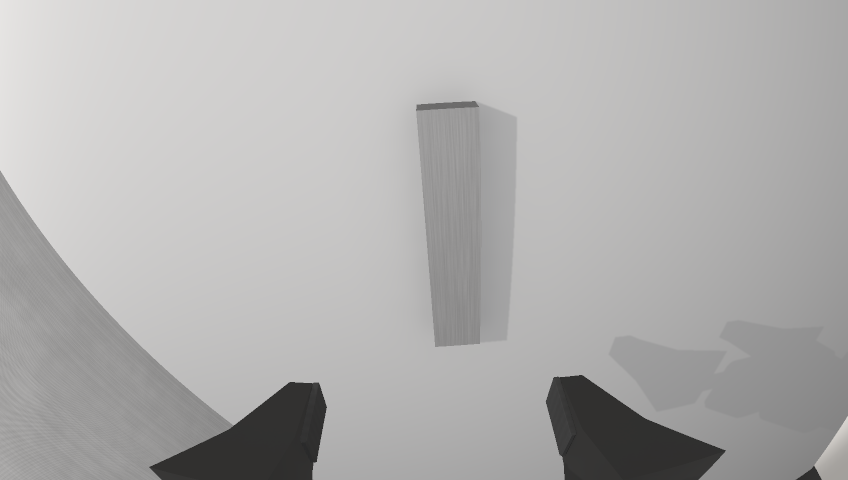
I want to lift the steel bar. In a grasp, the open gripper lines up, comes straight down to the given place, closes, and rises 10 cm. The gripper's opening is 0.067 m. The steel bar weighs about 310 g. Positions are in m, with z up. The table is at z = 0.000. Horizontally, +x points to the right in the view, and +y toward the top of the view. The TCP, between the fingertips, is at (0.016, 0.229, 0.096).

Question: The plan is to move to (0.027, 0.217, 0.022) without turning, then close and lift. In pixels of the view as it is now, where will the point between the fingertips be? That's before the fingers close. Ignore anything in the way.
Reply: (455, 279)

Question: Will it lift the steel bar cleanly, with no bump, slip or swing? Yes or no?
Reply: No
